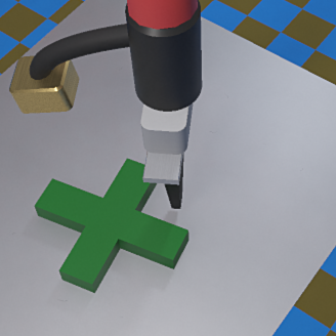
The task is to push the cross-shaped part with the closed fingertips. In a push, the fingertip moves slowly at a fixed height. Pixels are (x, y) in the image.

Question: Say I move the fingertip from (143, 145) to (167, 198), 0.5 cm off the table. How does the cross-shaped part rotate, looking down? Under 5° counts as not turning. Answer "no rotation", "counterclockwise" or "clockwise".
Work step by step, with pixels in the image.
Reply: In the image, it goes mostly down.
The center of mass is at (111, 222).
The push's line passes right of the center of mass.
Pushing down, right of the center of mass, turns it clockwise.
Answer: clockwise
